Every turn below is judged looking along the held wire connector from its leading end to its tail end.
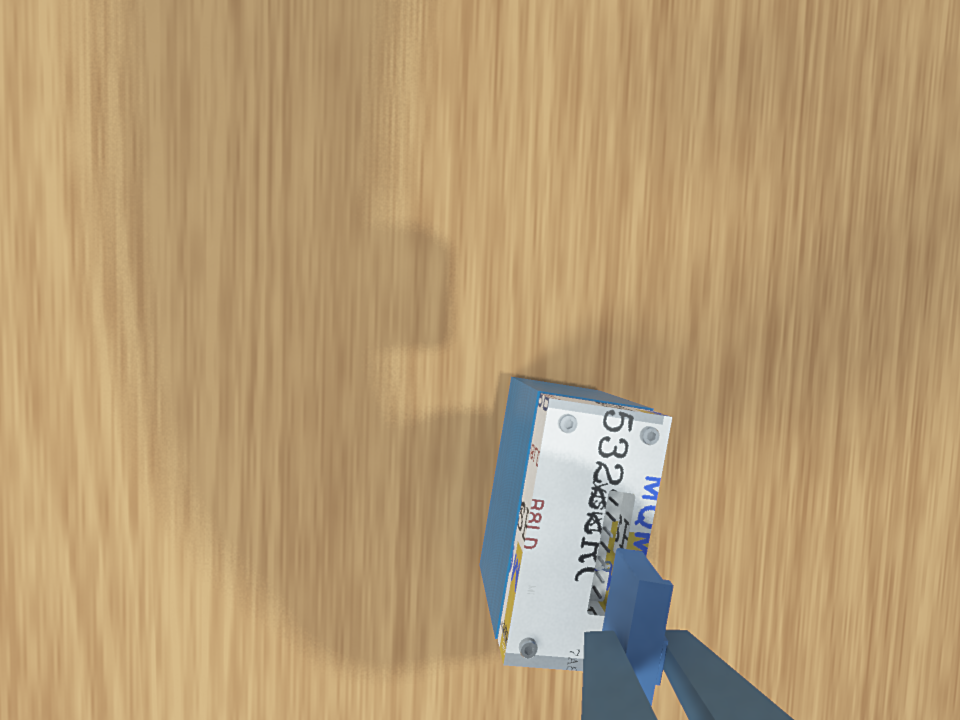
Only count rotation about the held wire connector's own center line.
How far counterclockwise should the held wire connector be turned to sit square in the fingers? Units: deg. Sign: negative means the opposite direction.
-10.6
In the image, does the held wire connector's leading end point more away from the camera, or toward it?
Away
